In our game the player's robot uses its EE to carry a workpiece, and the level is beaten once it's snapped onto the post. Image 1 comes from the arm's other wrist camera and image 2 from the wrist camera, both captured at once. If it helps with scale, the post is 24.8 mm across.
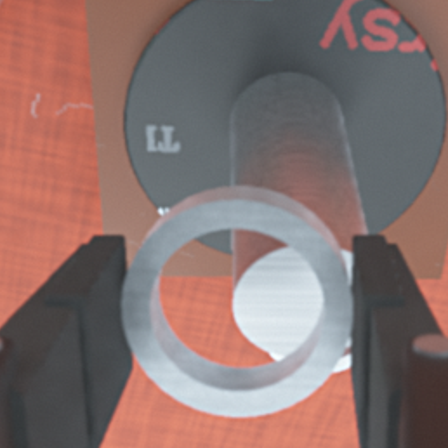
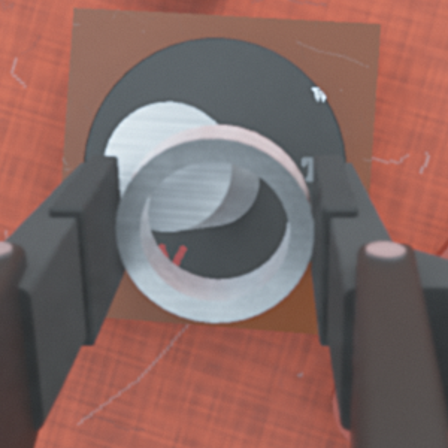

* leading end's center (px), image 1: [241, 292]
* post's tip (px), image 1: [307, 304]
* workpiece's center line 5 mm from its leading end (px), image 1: [239, 303]
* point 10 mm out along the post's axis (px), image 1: [311, 343]
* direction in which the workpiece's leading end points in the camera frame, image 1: [0.00, -0.33, 0.94]
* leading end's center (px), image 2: [218, 215]
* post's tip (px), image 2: [167, 167]
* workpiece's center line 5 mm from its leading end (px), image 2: [216, 225]
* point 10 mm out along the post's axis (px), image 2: [156, 164]
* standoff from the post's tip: 8 mm
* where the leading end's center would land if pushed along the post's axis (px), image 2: [223, 215]
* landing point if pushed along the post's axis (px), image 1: [240, 262]
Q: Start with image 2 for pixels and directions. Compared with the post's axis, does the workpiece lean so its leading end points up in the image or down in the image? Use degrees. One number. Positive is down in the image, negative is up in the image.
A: -19.6
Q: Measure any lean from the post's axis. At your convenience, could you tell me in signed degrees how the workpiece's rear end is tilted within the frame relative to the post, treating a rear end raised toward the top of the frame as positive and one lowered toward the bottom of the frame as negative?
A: -19.6°
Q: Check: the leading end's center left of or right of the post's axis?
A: right
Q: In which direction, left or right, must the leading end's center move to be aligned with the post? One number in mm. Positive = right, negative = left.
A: -11
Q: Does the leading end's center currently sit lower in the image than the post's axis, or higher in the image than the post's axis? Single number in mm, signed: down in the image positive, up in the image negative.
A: 9
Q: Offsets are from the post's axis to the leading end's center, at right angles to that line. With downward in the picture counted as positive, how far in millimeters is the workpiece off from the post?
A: +9 mm
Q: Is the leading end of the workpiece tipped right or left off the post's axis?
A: left
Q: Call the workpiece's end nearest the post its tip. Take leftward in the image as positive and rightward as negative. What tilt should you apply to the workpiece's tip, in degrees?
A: -3.8°
